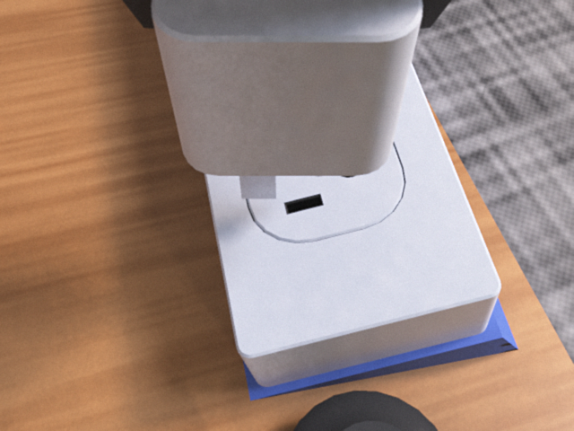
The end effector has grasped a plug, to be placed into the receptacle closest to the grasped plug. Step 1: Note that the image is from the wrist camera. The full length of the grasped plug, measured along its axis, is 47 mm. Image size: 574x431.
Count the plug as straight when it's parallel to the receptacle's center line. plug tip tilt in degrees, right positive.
-7
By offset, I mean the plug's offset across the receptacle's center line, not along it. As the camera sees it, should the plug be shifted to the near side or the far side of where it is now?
the far side
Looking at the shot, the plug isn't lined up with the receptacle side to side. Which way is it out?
Left
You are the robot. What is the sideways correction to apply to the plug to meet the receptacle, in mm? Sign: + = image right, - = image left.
+6.4 mm
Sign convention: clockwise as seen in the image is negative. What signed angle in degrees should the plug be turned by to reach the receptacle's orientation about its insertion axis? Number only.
12
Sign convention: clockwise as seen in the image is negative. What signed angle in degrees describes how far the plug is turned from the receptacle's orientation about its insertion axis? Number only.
-12
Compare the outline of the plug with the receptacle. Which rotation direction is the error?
Clockwise
